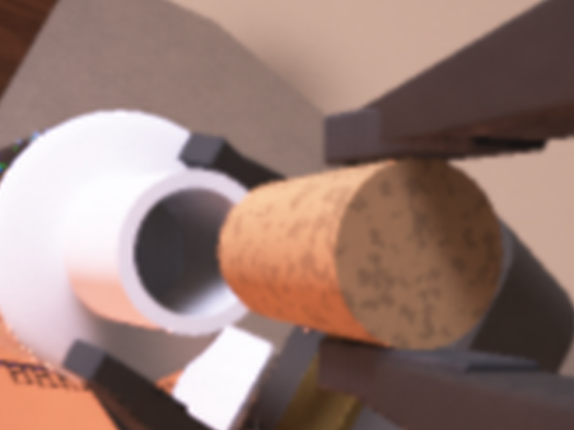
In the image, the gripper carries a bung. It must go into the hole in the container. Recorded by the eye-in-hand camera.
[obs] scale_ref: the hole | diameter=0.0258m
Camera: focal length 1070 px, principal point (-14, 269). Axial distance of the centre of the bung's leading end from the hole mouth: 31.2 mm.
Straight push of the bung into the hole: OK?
No. Swing the bung's back end 2.3° to the near side, pivoting on its leading end. Shift the bung 0.6 mm toward the bottom of the picture and 2.3 mm to the near side. Then push it straight in.

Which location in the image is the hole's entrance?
(195, 252)

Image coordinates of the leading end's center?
(281, 251)

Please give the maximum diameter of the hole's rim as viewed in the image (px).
130 px

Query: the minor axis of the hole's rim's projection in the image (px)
122 px

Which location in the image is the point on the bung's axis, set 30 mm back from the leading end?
(389, 253)

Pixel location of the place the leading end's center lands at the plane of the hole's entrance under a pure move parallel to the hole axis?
(206, 249)
